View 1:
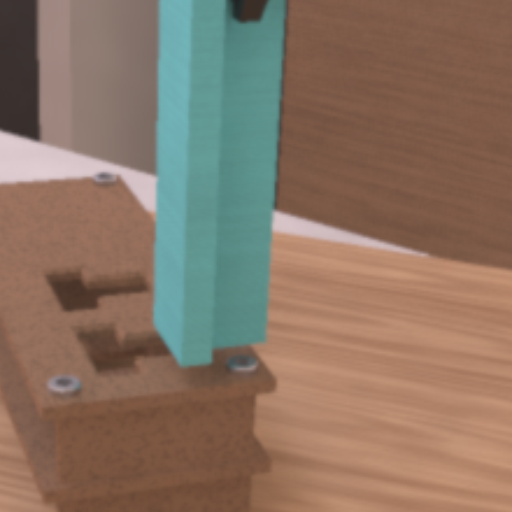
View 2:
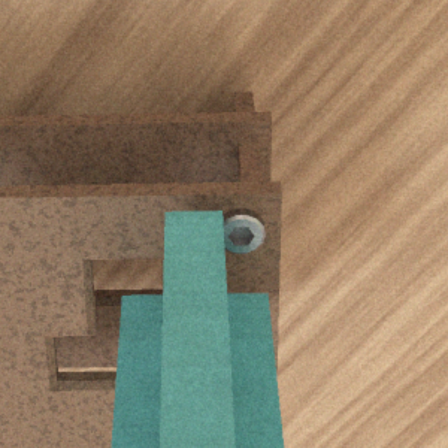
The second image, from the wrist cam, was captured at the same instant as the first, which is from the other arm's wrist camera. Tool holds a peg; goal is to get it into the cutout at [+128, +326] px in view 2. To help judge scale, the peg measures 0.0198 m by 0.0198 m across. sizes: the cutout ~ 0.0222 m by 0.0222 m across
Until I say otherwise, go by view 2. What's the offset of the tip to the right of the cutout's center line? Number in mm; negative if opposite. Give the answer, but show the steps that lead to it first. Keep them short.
Tip at x=194, y=272, cutout at x=128, y=326
Gap along the axis ≈ 4.3 mm
Pushed straight in, it lands at x=194, y=252
Its miss has a component of 63.7 px right
Scale that way ≈ 7.13 px/mm
Offset = 63.7 / 7.13 = 8.9 mm
=> 8.9
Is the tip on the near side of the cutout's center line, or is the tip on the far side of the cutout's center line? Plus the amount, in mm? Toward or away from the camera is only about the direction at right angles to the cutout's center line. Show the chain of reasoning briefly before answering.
View 2: tip at x=194, y=272, cutout at x=128, y=326
View 1: tip at x=213, y=339, cutout at x=140, y=345
Let g be the gap along the axis, d the offset away from view 2's camera, and s the offset to the right in view 2
s ≈ 8.9 mm
In view 2 it looks -7.4 mm out along the axis: 0.66 g + 0.75 d - 0.03 s = -7.4
In view 1 it looks 1.3 mm out along the axis: 0.9 g - 0.1 d - 0.43 s = 1.3
Solving: g = 4.2 mm, d = -13.2 mm
=> Near side, 13.2 mm
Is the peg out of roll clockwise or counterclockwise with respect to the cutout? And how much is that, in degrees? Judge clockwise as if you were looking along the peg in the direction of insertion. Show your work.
Across its tip, its midline runs from x=120, y=273 to x=268, y=270
Matched to the cutout, that would run from x=120, y=273 to x=268, y=270
So it's rolled about 0°
=> 0°
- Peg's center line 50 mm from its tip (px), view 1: x=223, y=101
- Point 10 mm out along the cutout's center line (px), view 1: x=141, y=301
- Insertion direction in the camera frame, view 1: [-0.04, 0.90, 0.43]
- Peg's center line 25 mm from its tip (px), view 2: x=197, y=411
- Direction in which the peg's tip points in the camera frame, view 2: [-0.01, -0.45, 0.89]
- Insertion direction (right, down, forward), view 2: [-0.01, -0.45, 0.89]
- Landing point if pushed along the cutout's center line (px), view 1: x=213, y=358
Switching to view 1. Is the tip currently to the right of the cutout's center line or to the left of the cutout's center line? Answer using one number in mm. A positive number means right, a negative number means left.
15.1
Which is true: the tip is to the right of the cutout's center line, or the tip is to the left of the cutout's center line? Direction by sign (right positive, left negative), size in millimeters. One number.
15.1
